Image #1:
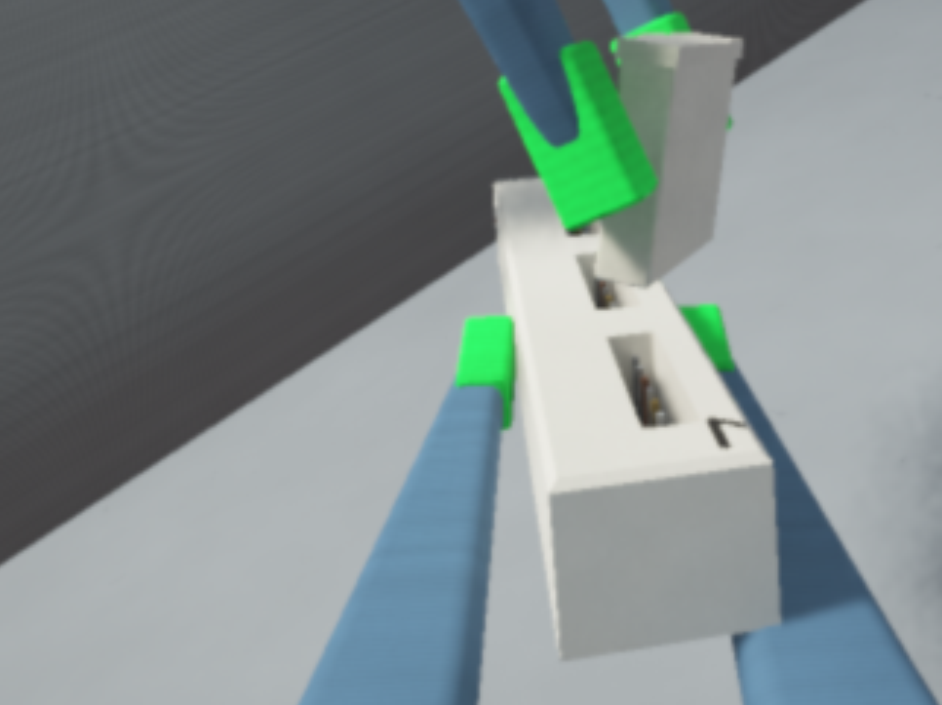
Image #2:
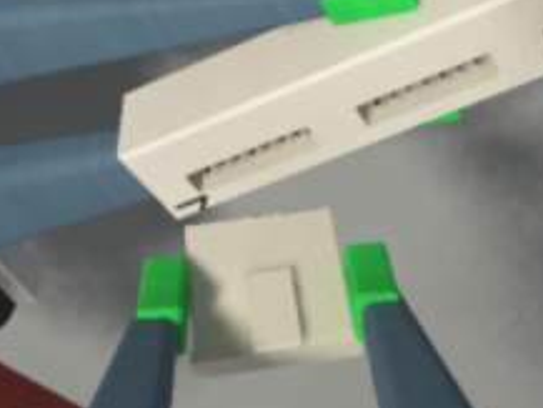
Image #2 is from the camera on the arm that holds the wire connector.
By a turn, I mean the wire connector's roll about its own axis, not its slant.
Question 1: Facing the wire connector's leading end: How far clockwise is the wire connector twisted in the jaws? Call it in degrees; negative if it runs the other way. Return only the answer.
-1
